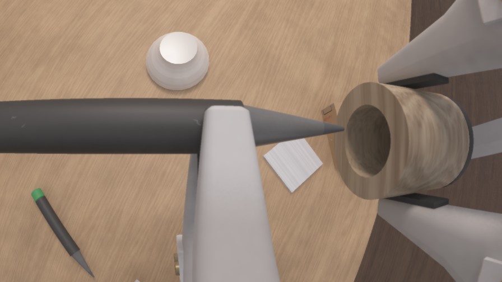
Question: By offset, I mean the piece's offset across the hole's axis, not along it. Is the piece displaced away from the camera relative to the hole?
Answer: Yes

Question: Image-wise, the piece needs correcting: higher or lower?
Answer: Lower

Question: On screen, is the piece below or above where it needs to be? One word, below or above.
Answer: above
